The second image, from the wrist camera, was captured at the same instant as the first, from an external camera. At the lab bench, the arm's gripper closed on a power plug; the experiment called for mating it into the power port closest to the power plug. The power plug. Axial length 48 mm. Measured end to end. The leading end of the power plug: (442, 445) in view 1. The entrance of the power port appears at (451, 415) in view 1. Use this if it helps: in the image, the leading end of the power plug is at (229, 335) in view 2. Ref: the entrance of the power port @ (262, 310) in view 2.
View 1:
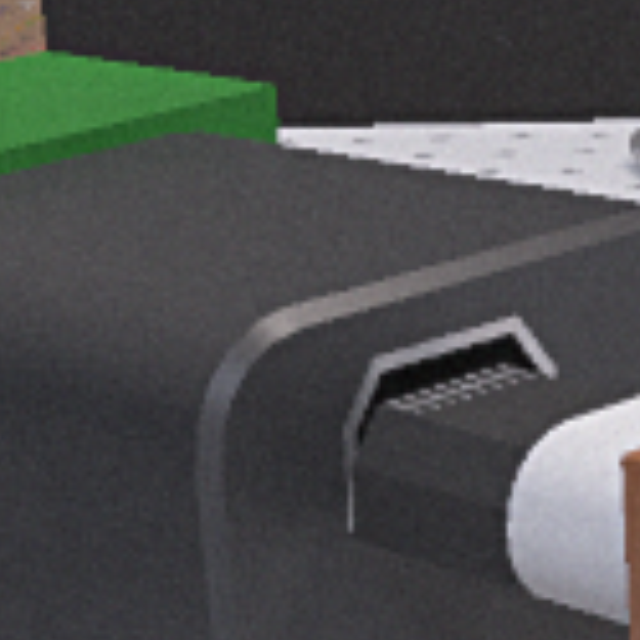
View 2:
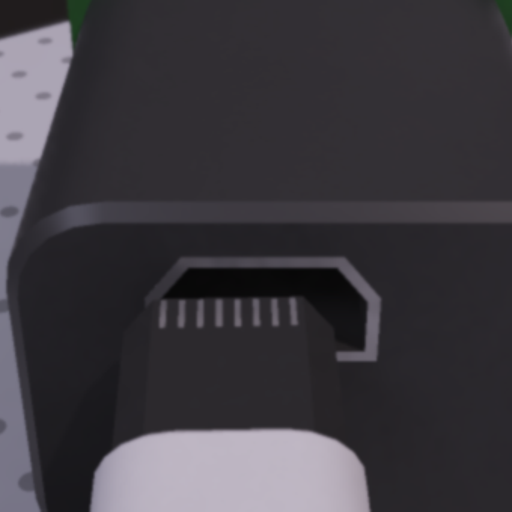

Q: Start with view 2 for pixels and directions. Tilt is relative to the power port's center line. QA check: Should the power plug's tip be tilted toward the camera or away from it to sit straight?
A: The tip should be tilted 3° away from the camera.

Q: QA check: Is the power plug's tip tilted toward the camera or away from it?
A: The tip is tilted 3° toward the camera.

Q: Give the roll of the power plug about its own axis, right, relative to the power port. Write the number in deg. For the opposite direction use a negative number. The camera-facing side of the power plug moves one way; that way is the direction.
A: 0

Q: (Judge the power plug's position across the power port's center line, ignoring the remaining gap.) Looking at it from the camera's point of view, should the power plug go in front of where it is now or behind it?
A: front
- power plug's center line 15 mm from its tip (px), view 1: (584, 486)
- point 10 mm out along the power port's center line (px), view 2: (263, 382)
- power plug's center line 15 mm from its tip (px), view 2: (229, 461)
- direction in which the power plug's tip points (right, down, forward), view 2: [-0.03, -0.57, 0.82]
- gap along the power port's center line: 0.0022 m
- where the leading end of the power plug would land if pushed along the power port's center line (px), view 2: (229, 320)
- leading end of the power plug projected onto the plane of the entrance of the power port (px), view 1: (422, 441)
